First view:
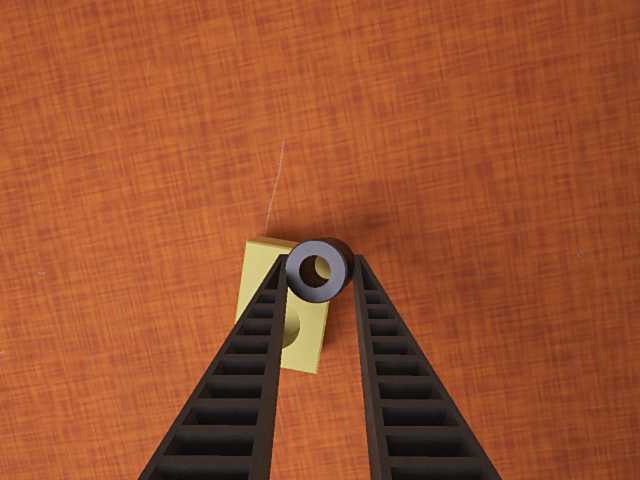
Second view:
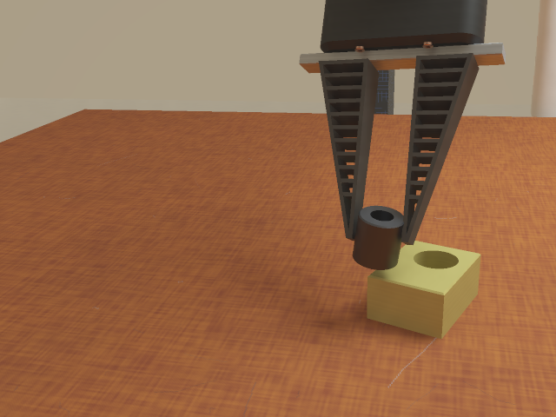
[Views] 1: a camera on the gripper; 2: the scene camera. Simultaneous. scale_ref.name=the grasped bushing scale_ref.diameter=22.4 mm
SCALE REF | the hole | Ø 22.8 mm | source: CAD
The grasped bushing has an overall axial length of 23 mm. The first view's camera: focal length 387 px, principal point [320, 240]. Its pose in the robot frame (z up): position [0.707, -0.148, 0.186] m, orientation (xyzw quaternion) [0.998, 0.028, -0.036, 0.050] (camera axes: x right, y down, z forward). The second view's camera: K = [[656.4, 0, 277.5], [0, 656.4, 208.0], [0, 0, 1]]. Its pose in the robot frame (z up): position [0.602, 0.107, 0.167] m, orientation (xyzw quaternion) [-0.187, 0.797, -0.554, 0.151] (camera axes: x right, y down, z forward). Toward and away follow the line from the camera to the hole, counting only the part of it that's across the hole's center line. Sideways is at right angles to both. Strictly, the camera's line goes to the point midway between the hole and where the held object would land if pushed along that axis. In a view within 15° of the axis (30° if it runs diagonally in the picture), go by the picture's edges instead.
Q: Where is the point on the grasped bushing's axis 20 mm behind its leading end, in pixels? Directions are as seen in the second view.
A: [381, 221]

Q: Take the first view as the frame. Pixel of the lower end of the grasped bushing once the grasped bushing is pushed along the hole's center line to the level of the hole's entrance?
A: [329, 261]

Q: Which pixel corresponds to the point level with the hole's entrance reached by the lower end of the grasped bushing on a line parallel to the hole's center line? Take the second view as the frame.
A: [374, 274]

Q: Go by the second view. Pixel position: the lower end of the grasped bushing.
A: [375, 257]

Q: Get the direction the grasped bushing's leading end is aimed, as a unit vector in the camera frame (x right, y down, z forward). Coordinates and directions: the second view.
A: [-0.07, 0.89, 0.45]

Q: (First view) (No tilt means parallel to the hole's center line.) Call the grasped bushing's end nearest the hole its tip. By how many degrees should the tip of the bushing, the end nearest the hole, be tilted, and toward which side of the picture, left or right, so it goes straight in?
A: 9° to the left

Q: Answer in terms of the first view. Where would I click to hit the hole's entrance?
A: [274, 324]

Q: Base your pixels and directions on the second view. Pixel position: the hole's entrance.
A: [435, 259]

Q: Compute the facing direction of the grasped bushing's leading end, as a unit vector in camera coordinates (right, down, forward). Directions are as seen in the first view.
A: [0.22, -0.03, 0.97]

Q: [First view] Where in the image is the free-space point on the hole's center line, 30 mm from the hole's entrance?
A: [258, 351]

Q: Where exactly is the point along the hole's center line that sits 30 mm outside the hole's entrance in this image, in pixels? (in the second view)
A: [438, 204]

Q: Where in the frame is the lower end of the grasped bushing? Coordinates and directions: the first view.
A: [328, 265]

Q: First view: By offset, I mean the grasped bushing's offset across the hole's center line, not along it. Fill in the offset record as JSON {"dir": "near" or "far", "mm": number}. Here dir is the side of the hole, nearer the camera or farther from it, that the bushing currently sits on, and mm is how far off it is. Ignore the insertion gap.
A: {"dir": "near", "mm": 36}

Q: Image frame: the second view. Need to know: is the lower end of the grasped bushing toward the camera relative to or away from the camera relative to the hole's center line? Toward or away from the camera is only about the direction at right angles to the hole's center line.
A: toward

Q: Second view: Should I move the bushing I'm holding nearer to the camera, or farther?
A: I should move it farther.
